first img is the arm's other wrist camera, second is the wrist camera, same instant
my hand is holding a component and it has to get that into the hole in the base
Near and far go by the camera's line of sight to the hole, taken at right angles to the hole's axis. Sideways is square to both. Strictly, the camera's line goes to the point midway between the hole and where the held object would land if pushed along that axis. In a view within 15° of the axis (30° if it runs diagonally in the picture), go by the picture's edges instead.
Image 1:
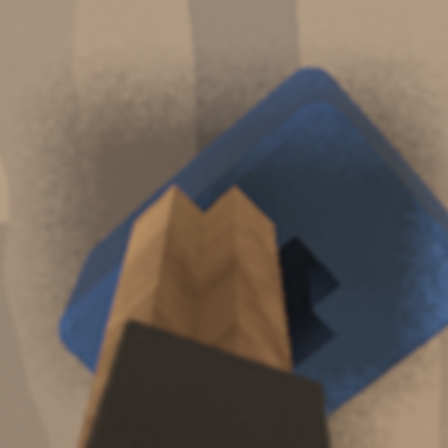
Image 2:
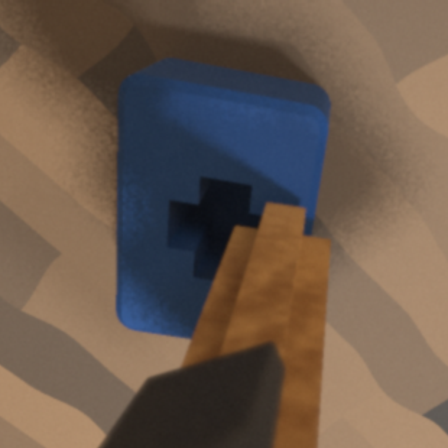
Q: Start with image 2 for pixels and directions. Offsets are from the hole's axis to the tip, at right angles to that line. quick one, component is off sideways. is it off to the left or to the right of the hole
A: to the right
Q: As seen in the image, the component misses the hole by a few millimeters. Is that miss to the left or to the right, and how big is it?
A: To the right, 12.5 mm
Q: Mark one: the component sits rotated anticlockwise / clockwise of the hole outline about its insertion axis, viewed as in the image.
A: anticlockwise
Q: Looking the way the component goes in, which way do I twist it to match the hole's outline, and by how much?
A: Clockwise, 2°
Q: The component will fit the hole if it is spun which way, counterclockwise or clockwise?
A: clockwise
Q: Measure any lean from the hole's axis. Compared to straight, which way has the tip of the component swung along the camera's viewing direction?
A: Toward the camera
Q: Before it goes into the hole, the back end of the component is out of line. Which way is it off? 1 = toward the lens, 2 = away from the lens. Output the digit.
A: 2
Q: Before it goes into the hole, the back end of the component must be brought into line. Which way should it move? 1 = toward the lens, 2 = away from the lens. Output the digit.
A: 1
